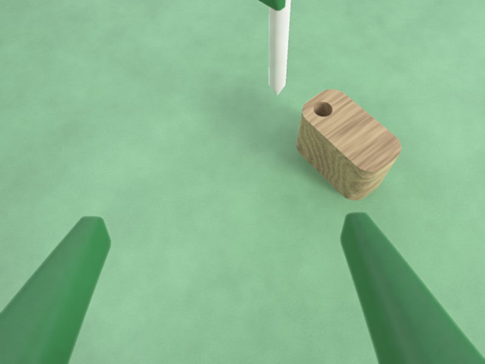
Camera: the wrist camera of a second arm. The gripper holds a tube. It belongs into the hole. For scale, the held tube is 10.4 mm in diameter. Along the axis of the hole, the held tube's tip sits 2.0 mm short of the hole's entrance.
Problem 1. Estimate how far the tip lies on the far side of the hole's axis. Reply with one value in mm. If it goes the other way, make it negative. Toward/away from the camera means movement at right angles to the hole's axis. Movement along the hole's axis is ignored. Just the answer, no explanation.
6.1
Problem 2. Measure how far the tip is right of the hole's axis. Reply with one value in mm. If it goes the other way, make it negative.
-30.6
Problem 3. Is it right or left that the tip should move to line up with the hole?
Right
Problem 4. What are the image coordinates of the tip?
[276, 93]
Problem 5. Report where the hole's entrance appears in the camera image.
[322, 109]
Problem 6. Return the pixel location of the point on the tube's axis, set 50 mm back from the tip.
[278, 28]
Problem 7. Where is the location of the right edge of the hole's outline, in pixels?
[332, 110]
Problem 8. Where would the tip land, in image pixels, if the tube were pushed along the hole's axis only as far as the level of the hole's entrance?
[276, 95]
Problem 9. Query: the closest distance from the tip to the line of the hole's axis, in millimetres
31.2 mm
